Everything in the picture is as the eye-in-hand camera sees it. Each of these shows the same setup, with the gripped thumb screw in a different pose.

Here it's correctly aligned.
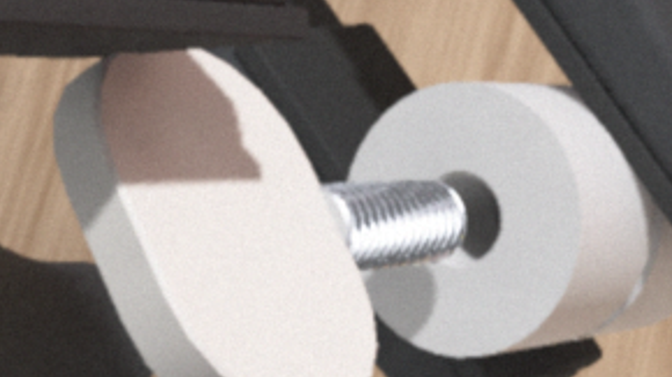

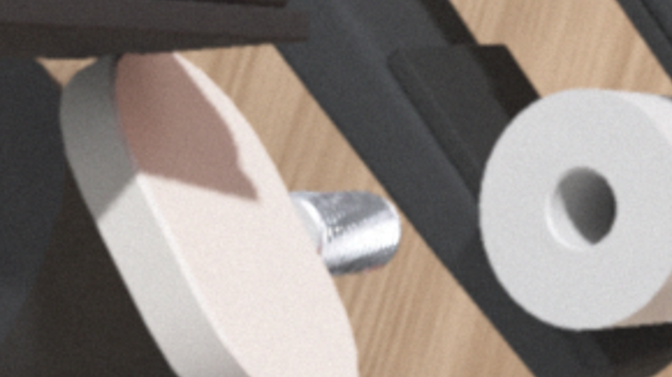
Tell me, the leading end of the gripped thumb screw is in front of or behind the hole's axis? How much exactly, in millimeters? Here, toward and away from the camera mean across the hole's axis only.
0.0 mm
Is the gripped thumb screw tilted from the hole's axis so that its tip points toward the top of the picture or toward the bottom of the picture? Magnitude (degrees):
1 degree up
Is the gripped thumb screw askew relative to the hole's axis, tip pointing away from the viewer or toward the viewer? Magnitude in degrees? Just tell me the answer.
15 degrees away
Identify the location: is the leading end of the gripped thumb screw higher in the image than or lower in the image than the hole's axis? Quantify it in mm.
1.6 mm lower
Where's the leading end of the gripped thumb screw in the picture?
(363, 232)

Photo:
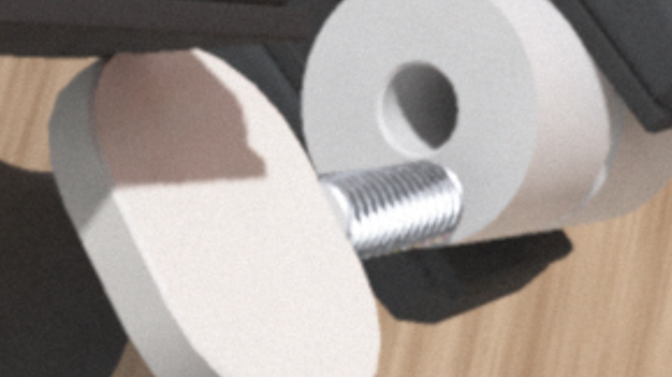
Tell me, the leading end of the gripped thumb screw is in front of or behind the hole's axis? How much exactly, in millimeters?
1.6 mm in front
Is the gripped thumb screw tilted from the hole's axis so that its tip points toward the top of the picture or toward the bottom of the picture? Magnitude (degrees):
2 degrees up
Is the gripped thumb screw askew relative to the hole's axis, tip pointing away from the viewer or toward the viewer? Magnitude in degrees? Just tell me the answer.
1 degree away
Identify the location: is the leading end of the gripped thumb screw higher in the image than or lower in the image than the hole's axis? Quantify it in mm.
6.6 mm lower
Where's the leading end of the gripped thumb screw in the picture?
(430, 201)

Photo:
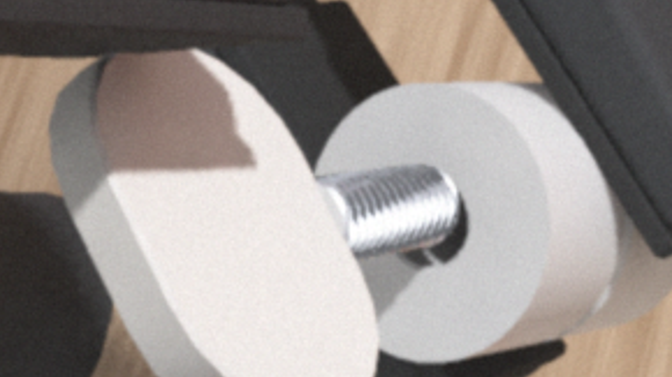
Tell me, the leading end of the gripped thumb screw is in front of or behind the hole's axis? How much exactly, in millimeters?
0.1 mm in front
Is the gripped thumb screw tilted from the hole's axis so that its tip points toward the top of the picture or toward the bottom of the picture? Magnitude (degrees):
2 degrees up
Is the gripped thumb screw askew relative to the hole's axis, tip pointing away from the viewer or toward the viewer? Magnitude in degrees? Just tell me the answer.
1 degree away
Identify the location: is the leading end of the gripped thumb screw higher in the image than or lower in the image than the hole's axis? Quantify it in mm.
1.3 mm higher
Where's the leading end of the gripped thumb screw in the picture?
(424, 204)

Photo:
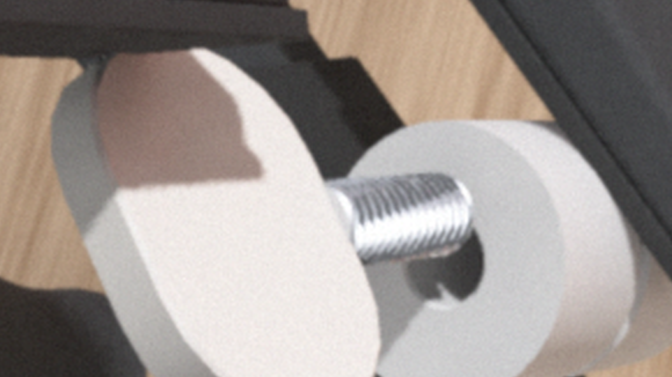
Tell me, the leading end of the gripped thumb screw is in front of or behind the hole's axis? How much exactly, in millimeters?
0.7 mm in front
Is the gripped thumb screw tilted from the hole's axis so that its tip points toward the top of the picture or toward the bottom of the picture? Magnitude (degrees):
1 degree up
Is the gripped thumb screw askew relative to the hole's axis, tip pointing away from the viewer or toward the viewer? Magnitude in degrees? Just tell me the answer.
2 degrees toward
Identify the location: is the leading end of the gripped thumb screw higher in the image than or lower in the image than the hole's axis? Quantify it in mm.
3.3 mm higher
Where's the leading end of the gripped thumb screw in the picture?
(440, 213)

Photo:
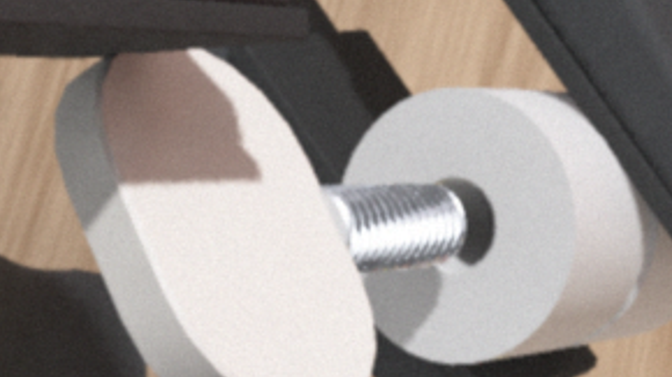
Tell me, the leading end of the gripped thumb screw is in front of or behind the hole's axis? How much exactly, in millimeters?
0.0 mm
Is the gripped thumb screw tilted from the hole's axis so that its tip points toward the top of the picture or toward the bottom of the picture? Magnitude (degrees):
0 degrees
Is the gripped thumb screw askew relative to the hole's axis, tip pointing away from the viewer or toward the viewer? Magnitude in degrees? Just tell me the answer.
0 degrees
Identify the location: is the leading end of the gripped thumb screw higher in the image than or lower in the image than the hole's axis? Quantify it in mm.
0.1 mm higher
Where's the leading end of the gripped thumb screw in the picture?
(431, 225)

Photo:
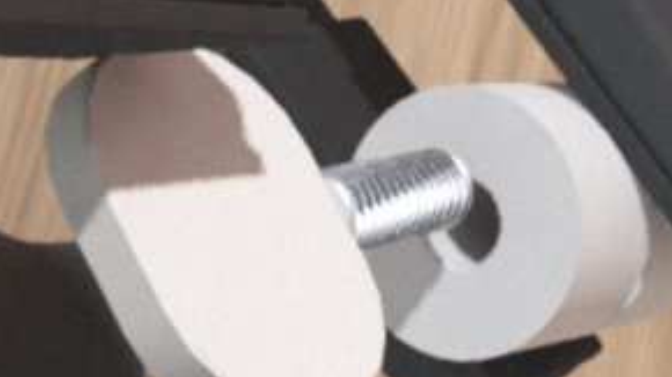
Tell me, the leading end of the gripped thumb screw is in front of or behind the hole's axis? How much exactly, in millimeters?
0.6 mm in front
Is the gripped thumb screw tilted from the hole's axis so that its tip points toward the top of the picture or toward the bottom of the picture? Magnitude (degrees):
4 degrees up
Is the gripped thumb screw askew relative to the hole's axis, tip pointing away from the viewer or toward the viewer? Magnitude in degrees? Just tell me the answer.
2 degrees toward
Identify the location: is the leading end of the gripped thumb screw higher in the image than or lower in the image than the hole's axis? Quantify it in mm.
2.6 mm higher
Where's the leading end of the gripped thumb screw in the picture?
(438, 188)

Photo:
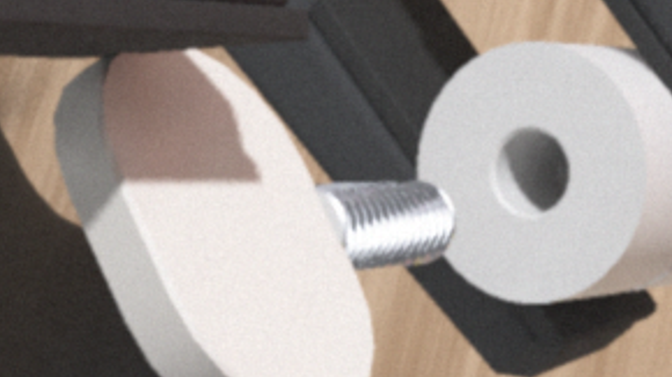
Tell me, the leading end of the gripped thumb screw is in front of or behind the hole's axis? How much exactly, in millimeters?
1.2 mm behind
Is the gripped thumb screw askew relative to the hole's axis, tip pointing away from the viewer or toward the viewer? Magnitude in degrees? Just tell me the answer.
2 degrees away
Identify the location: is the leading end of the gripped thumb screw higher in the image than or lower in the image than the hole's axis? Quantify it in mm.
3.2 mm lower
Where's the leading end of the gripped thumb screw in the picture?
(420, 222)
